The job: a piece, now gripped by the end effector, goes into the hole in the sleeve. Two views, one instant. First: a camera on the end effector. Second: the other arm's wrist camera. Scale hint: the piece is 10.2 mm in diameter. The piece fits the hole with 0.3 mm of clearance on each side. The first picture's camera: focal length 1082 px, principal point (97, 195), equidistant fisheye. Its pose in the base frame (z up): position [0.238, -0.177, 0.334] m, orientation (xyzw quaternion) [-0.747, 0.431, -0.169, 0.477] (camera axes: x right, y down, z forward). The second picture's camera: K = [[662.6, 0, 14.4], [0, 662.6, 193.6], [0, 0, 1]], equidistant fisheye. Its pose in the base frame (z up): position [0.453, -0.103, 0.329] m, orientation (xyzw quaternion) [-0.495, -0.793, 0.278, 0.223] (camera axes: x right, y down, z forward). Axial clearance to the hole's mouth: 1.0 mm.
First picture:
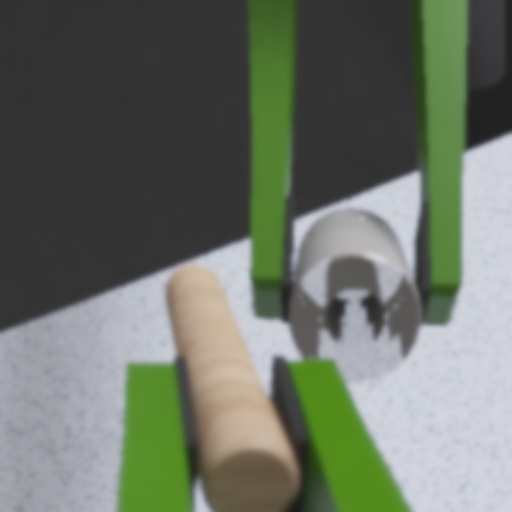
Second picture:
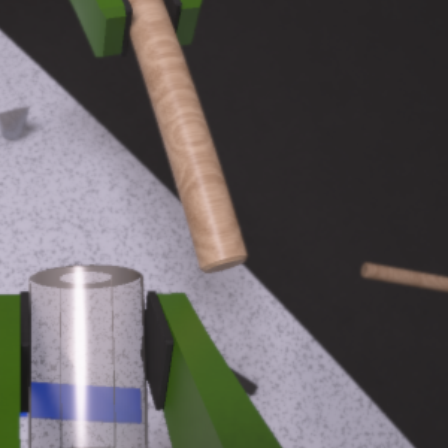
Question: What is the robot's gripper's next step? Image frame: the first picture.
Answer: Swing the piece's back end 11.2 degrees left, pivoting on its tip. Move the piece 29 mm right. Then slide it straight in.
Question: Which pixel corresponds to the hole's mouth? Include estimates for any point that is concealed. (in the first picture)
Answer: (355, 319)
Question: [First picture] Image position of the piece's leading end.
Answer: (193, 291)
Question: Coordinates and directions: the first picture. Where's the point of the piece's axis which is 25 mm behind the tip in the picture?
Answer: (205, 332)
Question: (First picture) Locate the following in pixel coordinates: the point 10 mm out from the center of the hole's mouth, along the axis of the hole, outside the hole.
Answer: (356, 335)
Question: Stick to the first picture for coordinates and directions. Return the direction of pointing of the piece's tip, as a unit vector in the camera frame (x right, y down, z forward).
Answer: [0.01, -0.16, 0.99]
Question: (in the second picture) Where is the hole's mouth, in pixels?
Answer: (85, 277)
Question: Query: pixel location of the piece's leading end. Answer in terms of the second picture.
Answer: (224, 266)
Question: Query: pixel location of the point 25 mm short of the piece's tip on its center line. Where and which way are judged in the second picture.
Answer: (192, 155)
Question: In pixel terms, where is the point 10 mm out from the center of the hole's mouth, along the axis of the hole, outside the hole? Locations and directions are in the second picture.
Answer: (84, 230)
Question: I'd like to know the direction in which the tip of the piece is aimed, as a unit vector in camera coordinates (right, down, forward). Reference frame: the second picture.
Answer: [0.19, 0.92, -0.33]
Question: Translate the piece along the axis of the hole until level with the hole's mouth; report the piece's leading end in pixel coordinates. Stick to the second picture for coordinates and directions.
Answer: (225, 271)
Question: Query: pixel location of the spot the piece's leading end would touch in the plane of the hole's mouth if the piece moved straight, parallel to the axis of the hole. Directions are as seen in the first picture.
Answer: (193, 290)
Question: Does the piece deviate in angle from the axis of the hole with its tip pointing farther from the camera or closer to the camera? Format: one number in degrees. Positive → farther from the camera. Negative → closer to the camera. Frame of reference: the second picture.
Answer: 2.6
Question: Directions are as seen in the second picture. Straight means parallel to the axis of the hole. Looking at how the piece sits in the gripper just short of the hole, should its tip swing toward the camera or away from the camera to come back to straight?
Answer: Its tip should swing 2.6° toward the camera.
